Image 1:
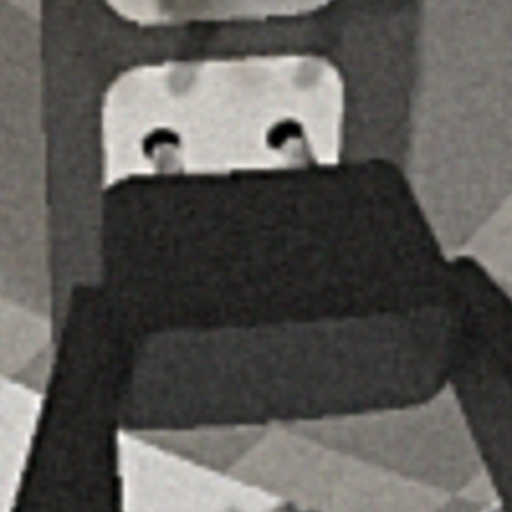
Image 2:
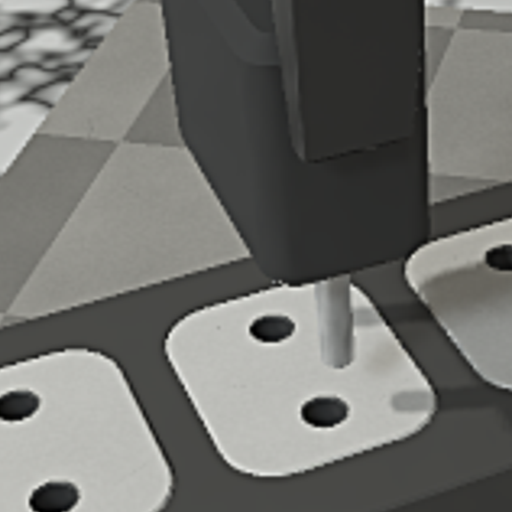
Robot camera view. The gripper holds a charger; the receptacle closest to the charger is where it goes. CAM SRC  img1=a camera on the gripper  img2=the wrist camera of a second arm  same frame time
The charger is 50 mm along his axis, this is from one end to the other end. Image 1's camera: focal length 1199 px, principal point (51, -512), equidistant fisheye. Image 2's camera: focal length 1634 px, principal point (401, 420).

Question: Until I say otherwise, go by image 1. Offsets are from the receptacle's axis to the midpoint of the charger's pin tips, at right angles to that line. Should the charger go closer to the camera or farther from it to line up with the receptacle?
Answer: Farther
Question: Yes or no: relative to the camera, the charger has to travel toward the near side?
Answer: No
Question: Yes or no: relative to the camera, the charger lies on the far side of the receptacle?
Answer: No
